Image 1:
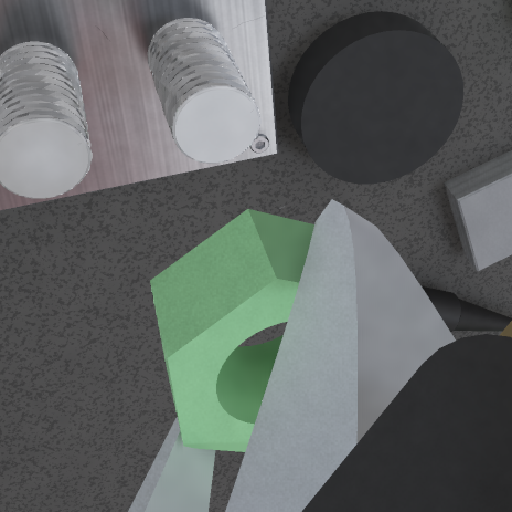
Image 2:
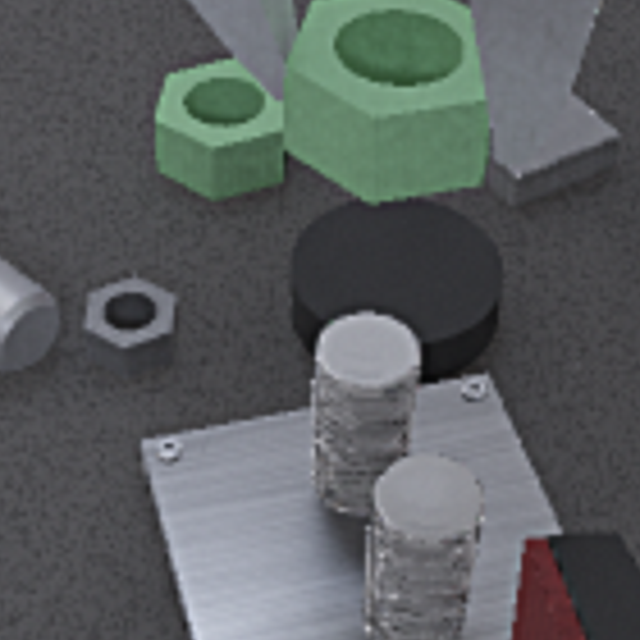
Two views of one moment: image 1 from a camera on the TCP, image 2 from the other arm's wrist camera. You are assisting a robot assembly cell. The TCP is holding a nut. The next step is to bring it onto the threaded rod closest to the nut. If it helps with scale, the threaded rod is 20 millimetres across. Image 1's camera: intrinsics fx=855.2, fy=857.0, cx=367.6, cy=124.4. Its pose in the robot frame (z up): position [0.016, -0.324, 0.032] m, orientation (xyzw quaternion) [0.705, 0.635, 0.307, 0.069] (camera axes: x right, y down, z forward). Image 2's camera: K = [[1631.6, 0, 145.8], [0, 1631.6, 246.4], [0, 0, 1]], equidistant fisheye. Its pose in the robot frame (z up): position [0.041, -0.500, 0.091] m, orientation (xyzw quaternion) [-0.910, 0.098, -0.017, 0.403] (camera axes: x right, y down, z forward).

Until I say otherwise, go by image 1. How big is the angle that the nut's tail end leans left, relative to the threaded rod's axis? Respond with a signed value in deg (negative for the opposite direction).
0
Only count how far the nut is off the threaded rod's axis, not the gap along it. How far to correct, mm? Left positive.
-5 mm
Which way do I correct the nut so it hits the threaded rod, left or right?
right
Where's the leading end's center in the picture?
(257, 298)
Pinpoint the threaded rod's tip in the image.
(217, 126)
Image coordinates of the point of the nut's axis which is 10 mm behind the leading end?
(272, 341)
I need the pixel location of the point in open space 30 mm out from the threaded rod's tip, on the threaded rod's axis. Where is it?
(250, 205)
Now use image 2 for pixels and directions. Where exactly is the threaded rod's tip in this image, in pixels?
(368, 348)
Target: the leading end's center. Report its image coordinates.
(394, 132)
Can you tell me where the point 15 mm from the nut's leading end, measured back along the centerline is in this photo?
(399, 57)
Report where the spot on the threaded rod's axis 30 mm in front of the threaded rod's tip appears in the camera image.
(376, 227)
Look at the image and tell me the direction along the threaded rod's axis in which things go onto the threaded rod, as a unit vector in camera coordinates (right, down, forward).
[0.05, 0.74, 0.67]
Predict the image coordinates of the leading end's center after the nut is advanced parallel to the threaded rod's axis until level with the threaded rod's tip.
(377, 366)
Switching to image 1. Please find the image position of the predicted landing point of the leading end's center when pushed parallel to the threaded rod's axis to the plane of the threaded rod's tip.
(195, 132)
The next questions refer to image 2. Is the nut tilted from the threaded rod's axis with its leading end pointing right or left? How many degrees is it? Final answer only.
0°
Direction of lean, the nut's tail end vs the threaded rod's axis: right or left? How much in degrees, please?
0°
